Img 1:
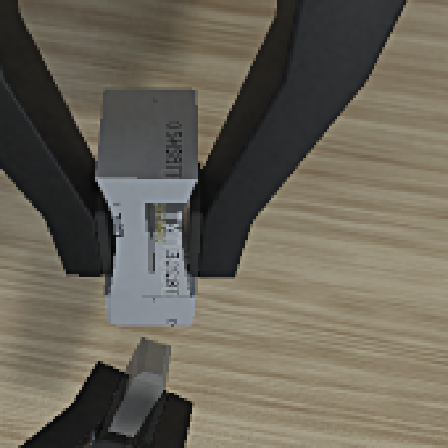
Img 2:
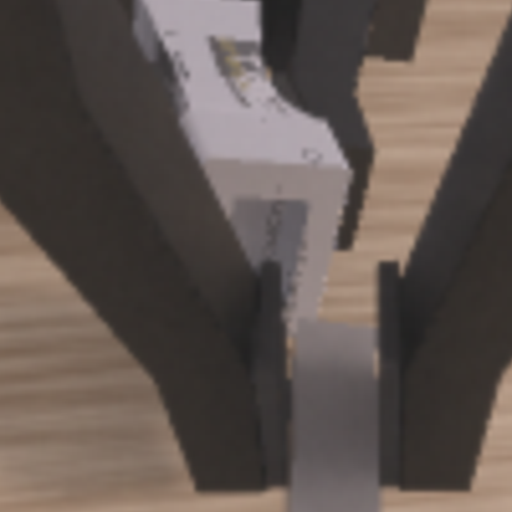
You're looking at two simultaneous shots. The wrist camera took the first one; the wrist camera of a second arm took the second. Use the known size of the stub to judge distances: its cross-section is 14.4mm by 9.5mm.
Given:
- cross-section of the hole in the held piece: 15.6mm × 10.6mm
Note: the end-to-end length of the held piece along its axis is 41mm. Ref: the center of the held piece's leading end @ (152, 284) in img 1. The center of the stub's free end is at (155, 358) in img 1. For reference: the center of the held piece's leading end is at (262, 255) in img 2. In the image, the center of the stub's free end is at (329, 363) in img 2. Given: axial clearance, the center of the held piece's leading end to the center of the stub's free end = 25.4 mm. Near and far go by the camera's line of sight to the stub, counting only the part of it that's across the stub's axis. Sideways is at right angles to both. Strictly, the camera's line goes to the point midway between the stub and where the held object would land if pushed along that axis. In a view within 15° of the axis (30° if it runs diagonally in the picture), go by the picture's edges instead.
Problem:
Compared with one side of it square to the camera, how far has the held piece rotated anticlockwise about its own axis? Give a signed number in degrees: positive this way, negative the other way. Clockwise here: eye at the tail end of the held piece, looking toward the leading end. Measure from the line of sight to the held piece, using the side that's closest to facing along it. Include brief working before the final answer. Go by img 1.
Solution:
Across its leading end, its midline runs from (110, 283) to (193, 285)
Square to the camera, that would run from (110, 285) to (193, 283)
So it's rolled about 3° clockwise
Answer: -3
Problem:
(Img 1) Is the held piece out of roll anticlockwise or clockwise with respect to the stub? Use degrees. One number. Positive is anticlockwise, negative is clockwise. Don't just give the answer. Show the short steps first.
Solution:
Across its leading end, its midline runs from (110, 283) to (193, 285)
Matched to the stub, that would run from (111, 280) to (193, 288)
So it's rolled about 6° anticlockwise
Answer: 6
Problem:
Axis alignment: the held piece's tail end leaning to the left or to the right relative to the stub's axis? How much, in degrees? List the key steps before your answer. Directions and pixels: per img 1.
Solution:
Leading end at (152, 284)
30 mm back along its center line: (149, 183)
If it were straight, that would be at (193, 193)
The difference has a component of 44.0 px to the left
At about 4.98 px/mm, that's 44.0 / 4.98 = 8.8 mm
Its tail end leans asin(8.8 / 30) = 17° that way, so its leading end points to the right
Answer: left, 17 deg
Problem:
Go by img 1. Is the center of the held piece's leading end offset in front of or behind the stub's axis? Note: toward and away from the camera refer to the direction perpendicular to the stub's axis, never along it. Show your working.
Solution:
Img 1: leading end at (152, 284), stub at (155, 358)
Img 2: leading end at (262, 255), stub at (329, 363)
Let g be the gap along the axis, d the offset away from img 1's camera, and s the offset to the right in img 1
s ≈ -9.5 mm
In img 1 it looks 15.4 mm out along the axis: 0.58 g + 0.81 d + 0.04 s = 15.4
In img 2 it looks 13.5 mm out along the axis: 0.61 g - 0.79 d + 0.1 s = 13.5
Solving: g = 25.4 mm, d = 1.3 mm
Answer: behind
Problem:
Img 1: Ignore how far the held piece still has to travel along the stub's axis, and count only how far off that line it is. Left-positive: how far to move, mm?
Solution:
-9.5 mm
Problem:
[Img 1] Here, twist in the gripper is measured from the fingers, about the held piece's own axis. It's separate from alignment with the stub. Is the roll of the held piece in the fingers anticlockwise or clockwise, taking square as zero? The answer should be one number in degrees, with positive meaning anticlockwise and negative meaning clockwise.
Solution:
0
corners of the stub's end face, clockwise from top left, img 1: (148, 340), (166, 346), (162, 376), (143, 371)
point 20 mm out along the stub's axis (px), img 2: (330, 264)
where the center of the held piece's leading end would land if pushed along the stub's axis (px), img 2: (256, 378)
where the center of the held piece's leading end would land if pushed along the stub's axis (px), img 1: (127, 339)
